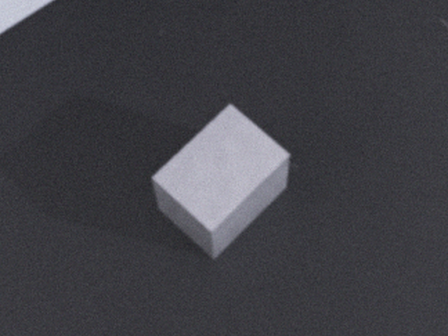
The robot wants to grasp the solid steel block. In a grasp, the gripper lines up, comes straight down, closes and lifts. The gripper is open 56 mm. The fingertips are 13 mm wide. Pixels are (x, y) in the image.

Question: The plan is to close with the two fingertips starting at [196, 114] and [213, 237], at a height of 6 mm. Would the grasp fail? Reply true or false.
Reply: true
